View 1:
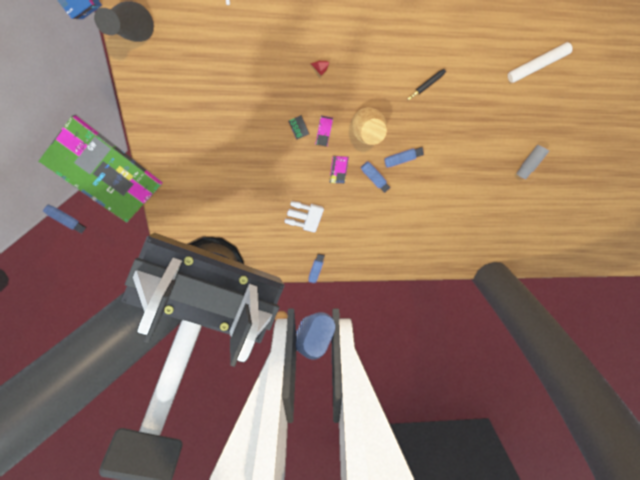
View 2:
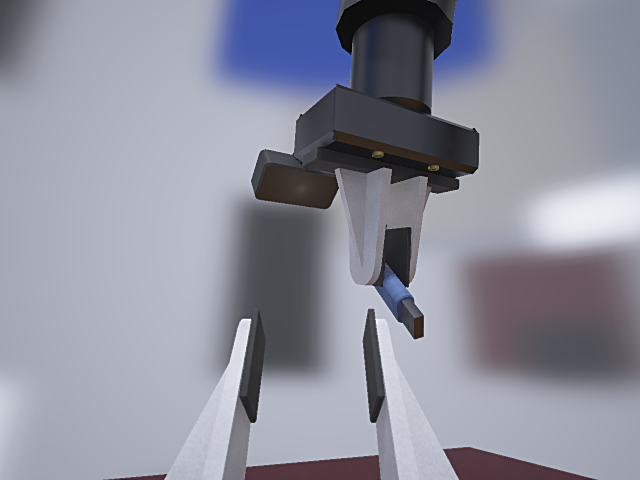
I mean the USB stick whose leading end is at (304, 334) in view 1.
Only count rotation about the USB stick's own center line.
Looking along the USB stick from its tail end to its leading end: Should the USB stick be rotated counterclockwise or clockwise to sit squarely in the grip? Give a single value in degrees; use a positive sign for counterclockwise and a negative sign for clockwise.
25
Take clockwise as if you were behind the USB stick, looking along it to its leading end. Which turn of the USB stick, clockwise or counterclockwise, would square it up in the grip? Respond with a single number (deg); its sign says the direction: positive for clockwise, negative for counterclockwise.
-25
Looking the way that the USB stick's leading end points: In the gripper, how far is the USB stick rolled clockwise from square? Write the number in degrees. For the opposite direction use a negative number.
25
